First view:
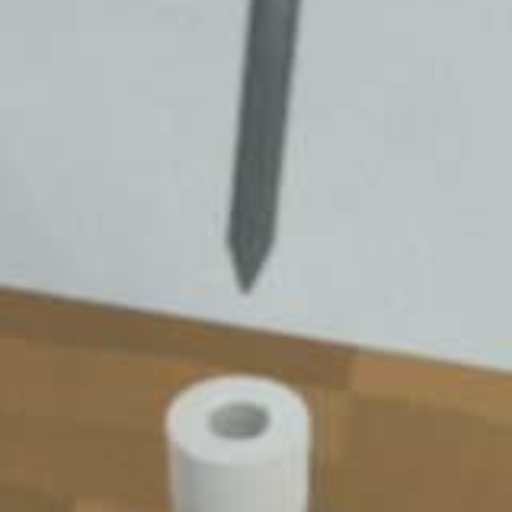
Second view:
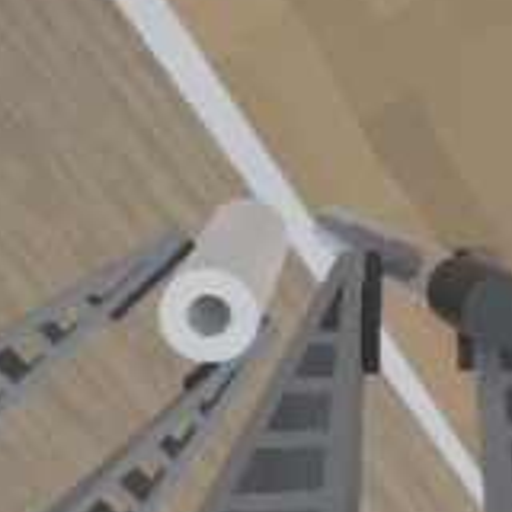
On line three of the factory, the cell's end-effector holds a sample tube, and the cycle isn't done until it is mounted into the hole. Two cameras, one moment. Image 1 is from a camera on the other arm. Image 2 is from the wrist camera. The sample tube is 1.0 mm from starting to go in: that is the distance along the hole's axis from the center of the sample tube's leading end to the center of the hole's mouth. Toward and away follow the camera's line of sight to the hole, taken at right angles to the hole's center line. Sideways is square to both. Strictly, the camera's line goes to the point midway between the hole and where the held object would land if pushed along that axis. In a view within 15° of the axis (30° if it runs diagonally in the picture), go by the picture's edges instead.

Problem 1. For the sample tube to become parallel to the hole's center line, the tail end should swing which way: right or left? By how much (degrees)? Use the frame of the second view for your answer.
left, 14°
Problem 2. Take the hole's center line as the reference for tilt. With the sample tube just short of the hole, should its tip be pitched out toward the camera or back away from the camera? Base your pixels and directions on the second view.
Out toward the camera
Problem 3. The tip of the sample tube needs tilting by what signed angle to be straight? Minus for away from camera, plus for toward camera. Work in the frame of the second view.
+14°
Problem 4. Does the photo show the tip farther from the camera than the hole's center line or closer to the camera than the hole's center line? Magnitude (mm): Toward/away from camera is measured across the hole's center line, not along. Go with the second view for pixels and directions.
closer, 28.2 mm
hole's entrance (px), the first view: (237,418)
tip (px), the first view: (245,292)
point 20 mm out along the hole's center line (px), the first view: (235,298)
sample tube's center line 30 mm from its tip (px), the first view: (265,96)
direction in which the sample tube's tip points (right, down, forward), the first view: [-0.11, 0.90, 0.43]
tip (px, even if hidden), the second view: (324,221)
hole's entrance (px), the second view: (208,316)
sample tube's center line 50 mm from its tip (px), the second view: (397,258)
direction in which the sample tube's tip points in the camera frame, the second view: [-0.32, -0.15, 0.94]
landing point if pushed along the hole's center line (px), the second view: (325,220)
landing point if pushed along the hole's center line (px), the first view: (245,297)
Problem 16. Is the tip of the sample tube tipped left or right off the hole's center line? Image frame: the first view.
left
